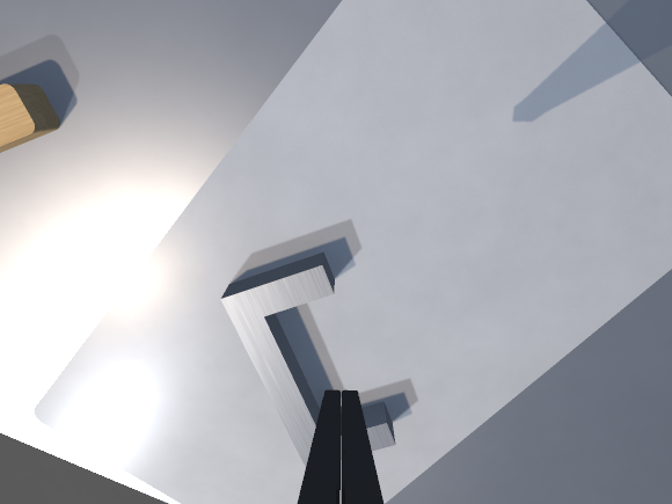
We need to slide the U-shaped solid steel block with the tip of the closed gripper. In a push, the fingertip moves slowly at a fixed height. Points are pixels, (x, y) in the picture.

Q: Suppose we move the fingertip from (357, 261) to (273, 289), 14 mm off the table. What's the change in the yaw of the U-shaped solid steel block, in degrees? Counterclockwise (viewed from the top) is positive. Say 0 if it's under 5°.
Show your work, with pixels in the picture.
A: In the picture, it goes mostly left.
The center of mass is at (300, 370).
The push's line passes above the center of mass.
Pushing left, above the center of mass, turns it counterclockwise.
Answer: 19
